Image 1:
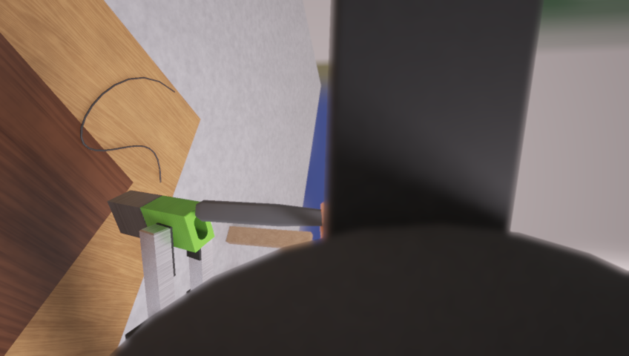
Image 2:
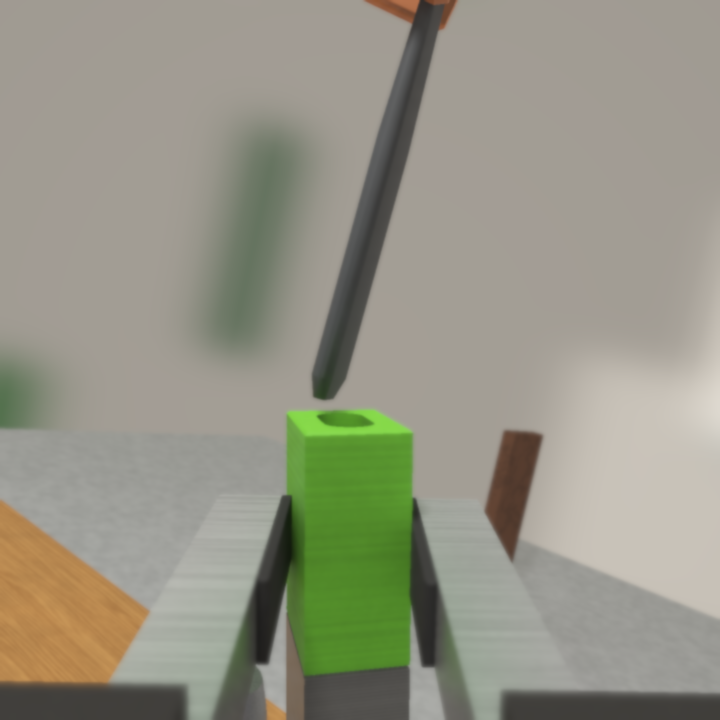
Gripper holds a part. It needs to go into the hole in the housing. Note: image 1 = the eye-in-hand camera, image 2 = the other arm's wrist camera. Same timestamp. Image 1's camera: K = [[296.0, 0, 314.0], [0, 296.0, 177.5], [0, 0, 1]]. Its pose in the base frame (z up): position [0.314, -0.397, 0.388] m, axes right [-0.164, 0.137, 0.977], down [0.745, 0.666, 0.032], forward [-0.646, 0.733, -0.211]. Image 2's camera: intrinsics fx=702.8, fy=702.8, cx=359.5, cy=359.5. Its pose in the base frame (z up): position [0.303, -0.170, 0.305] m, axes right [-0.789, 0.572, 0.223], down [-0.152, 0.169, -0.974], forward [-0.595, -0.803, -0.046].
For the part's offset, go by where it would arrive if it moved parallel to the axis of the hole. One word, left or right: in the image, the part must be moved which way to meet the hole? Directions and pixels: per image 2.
right
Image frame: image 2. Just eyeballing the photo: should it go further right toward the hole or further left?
It should go further right.
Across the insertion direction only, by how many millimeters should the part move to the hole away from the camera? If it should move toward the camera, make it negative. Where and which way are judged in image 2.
-12.1 mm
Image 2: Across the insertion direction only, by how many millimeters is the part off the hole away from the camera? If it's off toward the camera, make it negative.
+12.1 mm
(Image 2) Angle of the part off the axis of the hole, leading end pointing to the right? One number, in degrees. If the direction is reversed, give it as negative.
-15.1
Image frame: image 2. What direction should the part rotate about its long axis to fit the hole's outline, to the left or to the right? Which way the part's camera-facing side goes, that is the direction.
Right
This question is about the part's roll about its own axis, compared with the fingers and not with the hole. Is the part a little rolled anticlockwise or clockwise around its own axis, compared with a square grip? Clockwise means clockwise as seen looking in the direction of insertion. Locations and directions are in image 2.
Clockwise
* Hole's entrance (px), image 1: [201, 227]
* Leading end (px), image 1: [196, 210]
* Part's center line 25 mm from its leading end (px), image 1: [239, 212]
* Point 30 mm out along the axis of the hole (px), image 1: [243, 236]
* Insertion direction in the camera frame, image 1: [-0.91, -0.09, 0.41]
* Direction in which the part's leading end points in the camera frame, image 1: [-0.99, -0.04, 0.16]
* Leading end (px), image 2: [323, 397]
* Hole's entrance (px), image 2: [344, 419]
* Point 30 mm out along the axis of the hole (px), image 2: [345, 234]
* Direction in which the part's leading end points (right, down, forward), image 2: [-0.27, 0.96, 0.06]
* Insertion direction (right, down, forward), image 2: [-0.01, 1.00, 0.06]
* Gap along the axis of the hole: 2.1 mm
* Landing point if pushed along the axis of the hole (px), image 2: [323, 409]
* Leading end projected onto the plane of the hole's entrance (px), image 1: [193, 209]
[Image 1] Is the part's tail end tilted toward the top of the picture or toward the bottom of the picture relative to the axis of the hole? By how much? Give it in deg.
6.6° up
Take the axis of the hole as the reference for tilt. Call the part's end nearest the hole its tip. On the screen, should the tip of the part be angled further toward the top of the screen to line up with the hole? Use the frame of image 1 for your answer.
Yes
